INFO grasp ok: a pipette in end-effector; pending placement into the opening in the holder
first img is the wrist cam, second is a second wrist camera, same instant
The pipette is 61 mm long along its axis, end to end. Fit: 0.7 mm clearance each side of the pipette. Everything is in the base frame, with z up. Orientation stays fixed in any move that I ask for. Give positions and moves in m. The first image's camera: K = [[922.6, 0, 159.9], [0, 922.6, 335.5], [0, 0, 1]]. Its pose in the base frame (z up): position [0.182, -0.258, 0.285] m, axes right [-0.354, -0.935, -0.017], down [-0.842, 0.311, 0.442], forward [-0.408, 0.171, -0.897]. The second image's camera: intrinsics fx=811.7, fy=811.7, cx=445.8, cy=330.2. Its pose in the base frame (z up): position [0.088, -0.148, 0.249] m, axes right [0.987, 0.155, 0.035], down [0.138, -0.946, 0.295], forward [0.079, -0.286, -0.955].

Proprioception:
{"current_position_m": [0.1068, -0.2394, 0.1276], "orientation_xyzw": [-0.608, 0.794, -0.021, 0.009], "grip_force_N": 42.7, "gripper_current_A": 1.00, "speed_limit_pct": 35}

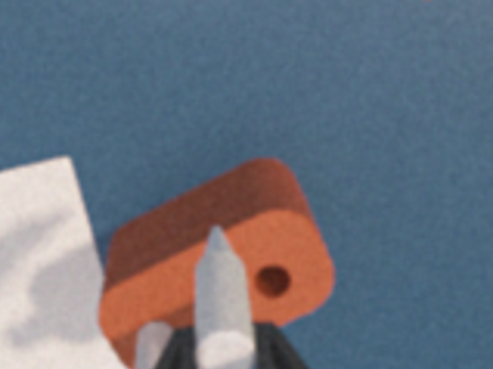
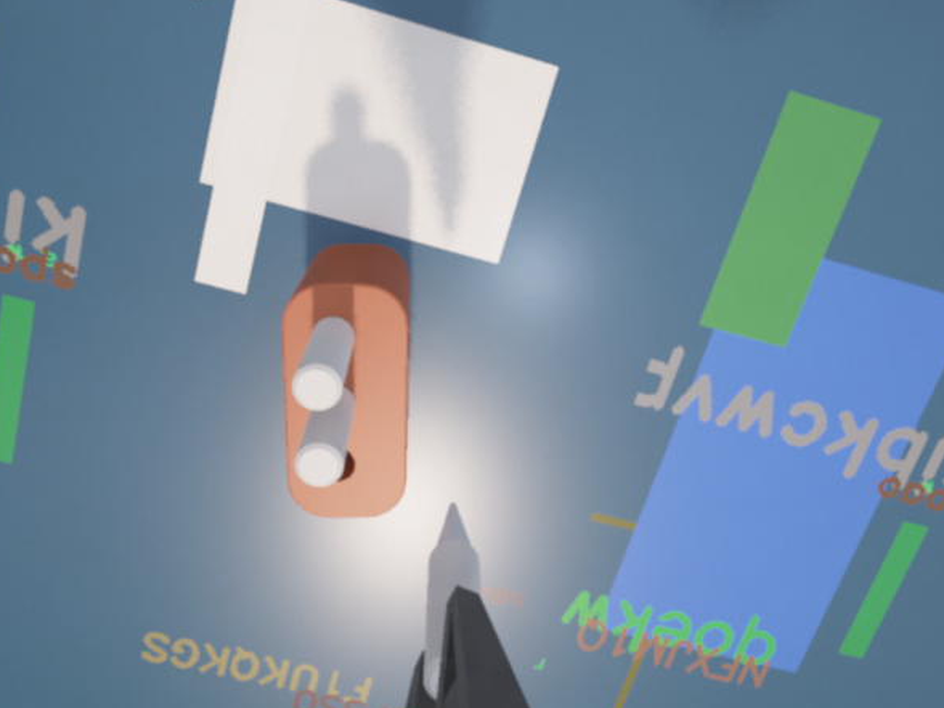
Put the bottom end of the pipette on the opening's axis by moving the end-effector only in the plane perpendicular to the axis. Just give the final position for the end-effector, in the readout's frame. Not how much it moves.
[0.0776, -0.2466, 0.1276]
